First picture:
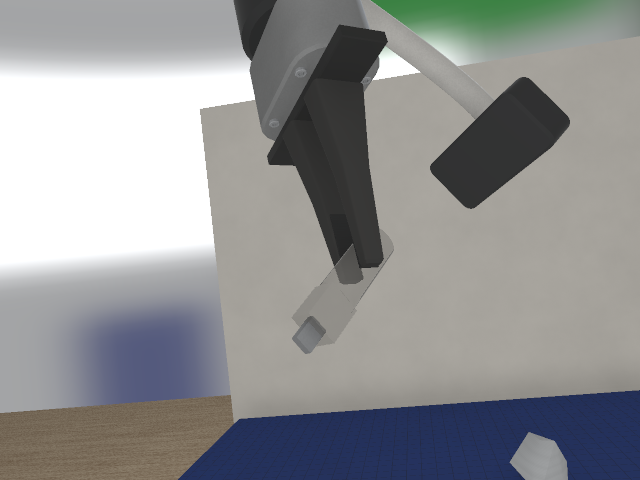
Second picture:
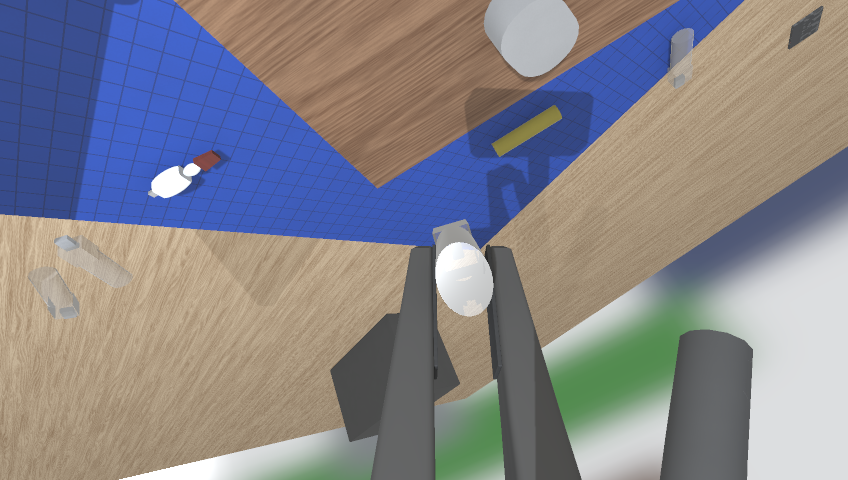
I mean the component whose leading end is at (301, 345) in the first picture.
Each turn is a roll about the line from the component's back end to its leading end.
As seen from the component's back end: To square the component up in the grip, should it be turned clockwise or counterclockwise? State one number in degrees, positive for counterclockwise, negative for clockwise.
-17
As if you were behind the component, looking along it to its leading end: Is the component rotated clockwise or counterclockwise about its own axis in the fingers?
counterclockwise
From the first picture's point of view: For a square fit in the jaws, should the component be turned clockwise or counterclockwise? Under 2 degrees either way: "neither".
counterclockwise
